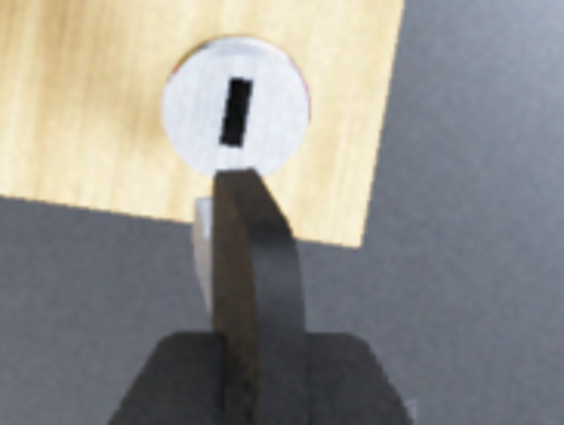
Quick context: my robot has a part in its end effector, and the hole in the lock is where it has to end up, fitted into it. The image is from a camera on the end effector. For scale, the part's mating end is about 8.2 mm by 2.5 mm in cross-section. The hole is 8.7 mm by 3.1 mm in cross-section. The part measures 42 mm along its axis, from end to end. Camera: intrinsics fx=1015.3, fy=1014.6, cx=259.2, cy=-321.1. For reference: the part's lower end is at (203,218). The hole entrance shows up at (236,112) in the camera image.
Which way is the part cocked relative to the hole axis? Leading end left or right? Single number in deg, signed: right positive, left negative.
-9

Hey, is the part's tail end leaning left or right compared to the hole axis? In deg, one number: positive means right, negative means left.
9

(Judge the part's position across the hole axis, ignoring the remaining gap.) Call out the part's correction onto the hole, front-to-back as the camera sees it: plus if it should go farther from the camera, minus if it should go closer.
-7.2 mm

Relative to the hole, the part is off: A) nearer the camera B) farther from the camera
B

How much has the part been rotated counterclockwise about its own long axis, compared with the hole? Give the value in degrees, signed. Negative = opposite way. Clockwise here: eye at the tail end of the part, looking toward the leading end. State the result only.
9

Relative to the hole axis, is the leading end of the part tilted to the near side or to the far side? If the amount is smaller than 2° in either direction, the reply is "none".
Far side

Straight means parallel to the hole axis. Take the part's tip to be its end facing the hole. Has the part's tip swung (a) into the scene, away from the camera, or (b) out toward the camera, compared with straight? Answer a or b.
a

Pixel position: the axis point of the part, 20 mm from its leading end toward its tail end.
(233,295)

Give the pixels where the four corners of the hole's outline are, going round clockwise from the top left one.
(229,75), (254,79), (243,149), (217,145)

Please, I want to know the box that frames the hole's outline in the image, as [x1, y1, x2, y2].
[217, 75, 254, 149]

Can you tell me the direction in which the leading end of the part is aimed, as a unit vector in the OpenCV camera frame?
[-0.19, 0.16, 0.97]

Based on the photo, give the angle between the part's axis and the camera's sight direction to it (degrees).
20°

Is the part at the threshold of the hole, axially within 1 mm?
No

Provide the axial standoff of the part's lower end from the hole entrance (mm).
9.7 mm

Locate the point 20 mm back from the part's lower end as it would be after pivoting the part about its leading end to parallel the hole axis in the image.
(196,349)

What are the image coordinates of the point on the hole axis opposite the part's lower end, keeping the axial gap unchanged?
(236,155)

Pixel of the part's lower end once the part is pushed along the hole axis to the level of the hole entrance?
(206,170)

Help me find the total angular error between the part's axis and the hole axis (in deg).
16°
